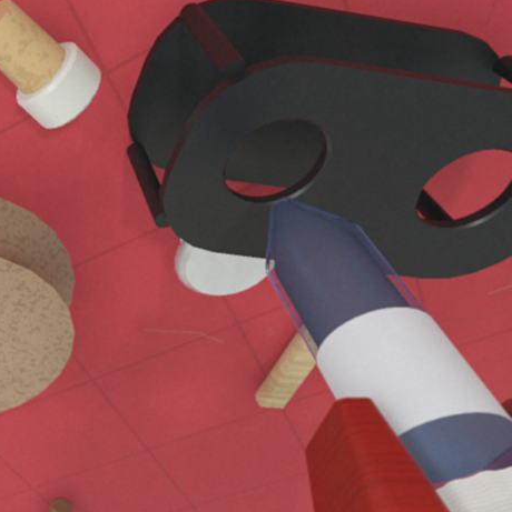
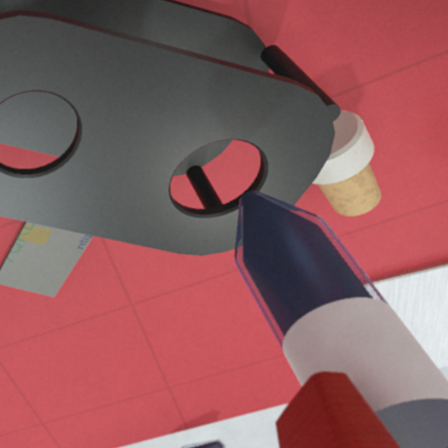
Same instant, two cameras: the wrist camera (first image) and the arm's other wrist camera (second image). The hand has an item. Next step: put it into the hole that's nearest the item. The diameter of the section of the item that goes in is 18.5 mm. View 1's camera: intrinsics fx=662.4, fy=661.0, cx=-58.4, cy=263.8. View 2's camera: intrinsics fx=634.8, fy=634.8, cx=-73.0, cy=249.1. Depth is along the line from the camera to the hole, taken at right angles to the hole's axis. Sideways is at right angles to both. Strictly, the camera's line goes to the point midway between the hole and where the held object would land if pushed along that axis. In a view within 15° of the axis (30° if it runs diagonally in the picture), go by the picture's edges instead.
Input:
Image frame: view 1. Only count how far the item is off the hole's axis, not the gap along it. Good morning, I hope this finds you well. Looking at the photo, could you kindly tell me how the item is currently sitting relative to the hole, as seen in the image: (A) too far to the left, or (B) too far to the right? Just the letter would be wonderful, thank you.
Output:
A
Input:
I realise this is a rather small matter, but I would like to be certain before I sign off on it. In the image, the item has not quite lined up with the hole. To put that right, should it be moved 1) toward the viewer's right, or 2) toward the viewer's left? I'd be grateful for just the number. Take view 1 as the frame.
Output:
1
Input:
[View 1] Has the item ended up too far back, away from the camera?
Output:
Yes
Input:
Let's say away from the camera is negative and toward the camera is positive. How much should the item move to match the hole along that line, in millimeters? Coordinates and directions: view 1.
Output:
+0.9 mm
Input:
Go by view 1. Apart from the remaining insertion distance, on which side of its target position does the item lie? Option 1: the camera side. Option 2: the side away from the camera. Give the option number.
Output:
2
